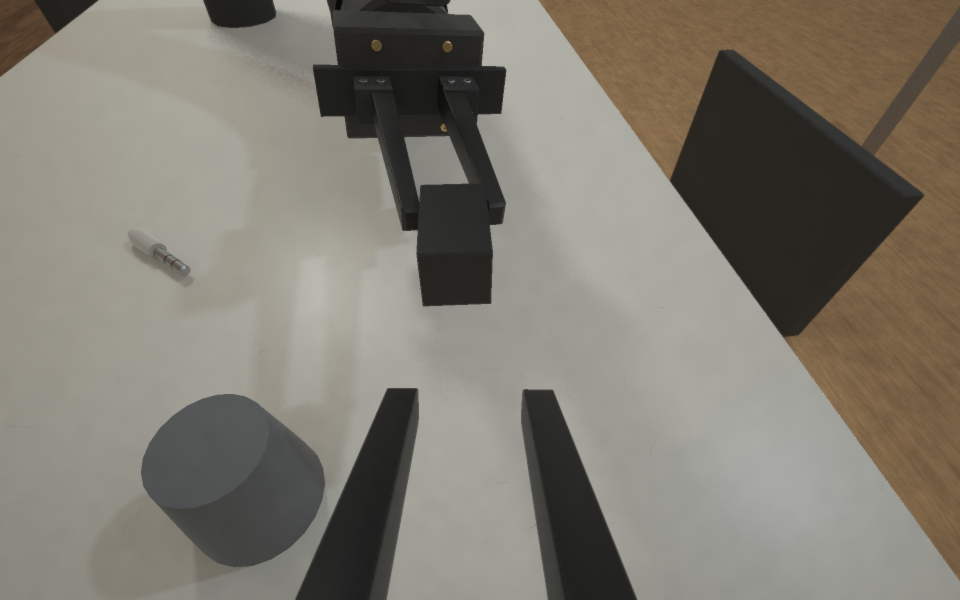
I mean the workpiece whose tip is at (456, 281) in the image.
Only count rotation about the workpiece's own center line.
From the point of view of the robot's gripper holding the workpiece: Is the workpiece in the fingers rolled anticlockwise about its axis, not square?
no
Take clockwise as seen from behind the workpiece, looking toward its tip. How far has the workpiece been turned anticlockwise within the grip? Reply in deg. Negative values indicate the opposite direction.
-5
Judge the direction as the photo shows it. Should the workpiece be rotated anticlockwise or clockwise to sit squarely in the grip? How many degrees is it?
5 deg clockwise
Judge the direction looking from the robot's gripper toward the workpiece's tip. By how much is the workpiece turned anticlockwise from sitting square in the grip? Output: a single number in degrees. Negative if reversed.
-5
